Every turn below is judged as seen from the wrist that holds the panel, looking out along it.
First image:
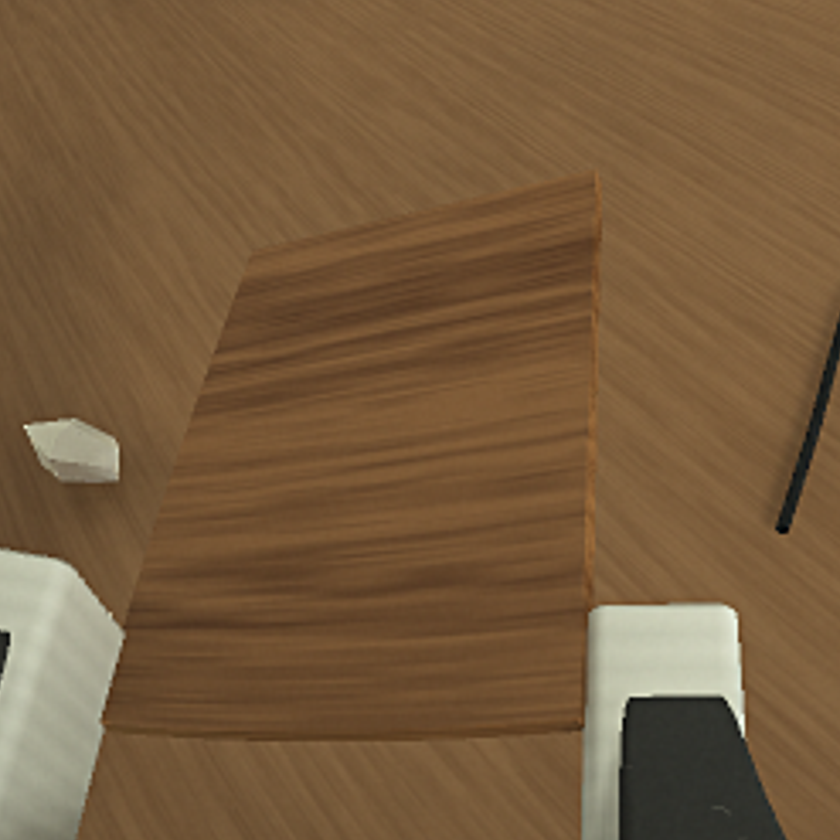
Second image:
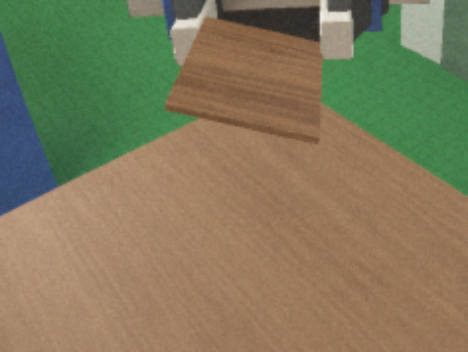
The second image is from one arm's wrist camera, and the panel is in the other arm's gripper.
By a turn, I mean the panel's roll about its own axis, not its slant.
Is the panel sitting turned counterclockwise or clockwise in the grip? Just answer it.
counterclockwise
